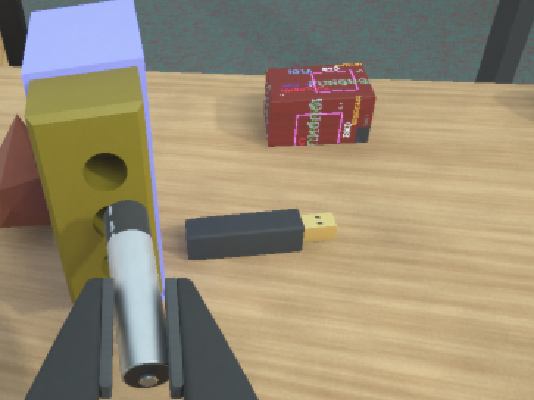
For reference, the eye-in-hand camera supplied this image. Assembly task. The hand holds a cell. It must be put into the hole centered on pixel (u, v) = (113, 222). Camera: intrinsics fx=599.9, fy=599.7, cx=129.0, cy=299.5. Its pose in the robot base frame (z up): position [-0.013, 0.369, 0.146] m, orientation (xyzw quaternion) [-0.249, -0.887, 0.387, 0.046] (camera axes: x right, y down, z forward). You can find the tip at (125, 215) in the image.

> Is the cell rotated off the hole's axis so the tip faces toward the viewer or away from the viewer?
Toward
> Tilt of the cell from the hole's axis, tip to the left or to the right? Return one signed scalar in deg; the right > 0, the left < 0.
-2
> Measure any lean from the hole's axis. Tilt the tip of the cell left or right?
Right
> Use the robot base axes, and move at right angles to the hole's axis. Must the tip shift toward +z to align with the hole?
No
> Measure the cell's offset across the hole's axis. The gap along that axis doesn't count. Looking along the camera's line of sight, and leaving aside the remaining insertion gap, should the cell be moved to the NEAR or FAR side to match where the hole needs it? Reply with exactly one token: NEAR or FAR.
FAR
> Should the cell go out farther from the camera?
Yes
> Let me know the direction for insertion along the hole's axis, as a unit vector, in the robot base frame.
[-0.43, -0.90, 0.00]
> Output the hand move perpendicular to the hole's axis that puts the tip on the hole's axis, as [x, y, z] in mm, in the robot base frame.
[3.4, -1.6, -9.6]
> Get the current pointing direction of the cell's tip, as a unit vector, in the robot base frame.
[-0.40, -0.90, 0.17]
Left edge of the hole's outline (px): (92, 224)
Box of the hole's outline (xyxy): [92, 205, 134, 238]
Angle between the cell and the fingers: 9°
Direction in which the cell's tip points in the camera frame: [-0.10, -0.80, 0.59]
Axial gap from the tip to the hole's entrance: 11 mm
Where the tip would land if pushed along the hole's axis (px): (123, 190)
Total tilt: 10°
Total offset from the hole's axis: 10 mm
